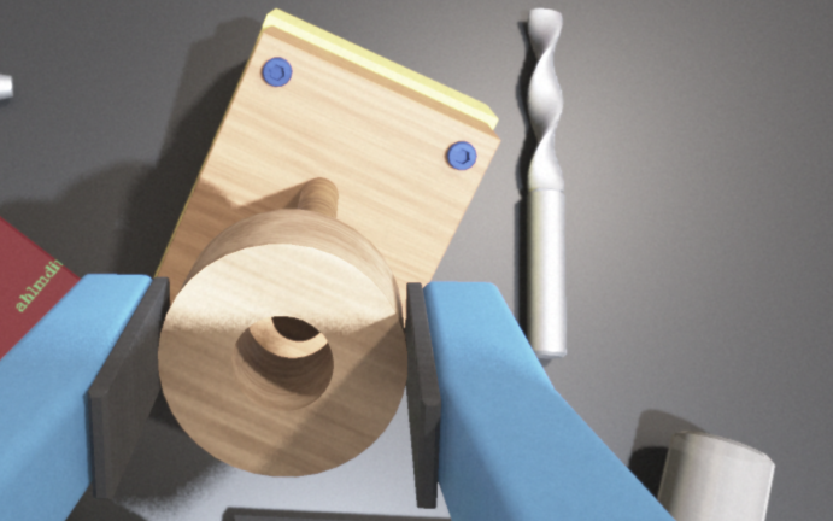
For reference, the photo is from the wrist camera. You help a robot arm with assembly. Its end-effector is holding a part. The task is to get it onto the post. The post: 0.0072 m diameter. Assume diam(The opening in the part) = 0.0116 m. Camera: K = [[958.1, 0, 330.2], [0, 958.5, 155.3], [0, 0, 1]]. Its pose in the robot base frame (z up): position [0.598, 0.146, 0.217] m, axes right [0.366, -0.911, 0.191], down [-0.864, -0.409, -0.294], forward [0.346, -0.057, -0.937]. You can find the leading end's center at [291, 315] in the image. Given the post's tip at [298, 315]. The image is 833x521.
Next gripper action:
It's lined up and straight, so guide it straight on.

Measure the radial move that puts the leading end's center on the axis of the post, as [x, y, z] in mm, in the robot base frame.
[0.2, -0.9, 0.1]

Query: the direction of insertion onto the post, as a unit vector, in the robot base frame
[0.53, 0.00, -0.85]

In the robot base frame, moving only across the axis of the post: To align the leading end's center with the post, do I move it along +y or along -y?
-y

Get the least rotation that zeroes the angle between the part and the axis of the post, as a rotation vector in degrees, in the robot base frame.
[0, 0, 0]

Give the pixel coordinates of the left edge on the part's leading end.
[183, 295]

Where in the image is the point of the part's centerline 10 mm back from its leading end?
[285, 347]

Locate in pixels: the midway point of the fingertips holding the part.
[287, 321]

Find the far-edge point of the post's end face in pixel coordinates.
[294, 341]

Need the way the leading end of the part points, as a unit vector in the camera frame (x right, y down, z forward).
[0.03, -0.21, 0.98]

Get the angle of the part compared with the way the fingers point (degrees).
1.4°

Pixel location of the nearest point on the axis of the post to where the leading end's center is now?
[298, 316]

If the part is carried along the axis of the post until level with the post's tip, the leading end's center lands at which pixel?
[291, 314]
